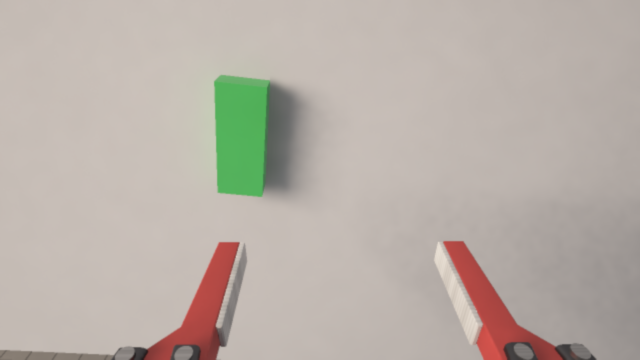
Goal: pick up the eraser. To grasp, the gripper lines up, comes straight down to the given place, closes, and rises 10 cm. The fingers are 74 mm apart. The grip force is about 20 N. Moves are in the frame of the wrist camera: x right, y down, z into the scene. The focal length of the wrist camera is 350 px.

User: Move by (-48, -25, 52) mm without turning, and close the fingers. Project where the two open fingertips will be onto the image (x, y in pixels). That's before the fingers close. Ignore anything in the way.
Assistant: (178, 185) and (315, 185)

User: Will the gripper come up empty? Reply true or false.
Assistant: false
